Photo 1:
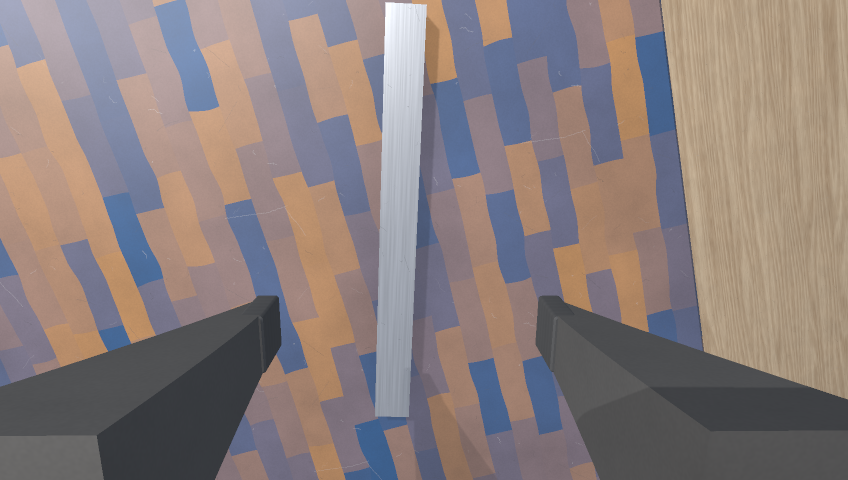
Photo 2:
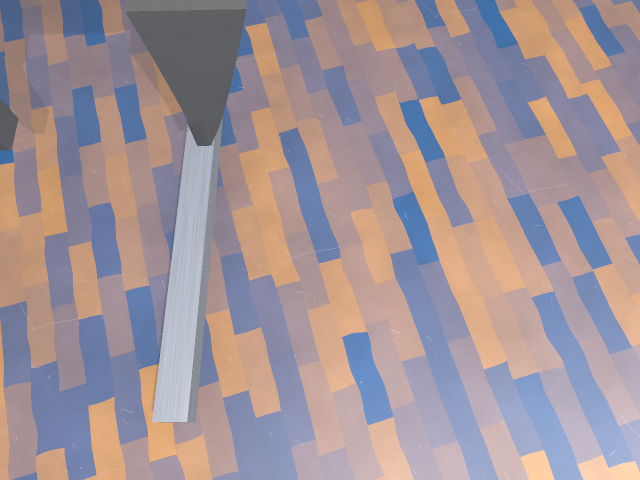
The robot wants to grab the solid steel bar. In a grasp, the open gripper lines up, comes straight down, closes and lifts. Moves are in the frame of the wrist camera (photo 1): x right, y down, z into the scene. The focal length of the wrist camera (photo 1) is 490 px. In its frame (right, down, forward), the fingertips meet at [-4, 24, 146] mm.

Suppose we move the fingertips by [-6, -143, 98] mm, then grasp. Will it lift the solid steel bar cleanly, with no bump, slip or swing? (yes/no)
no

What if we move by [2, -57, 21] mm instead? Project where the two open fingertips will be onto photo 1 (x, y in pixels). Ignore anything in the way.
[306, 143] and [529, 145]

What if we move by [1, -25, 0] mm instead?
[285, 236] and [541, 237]
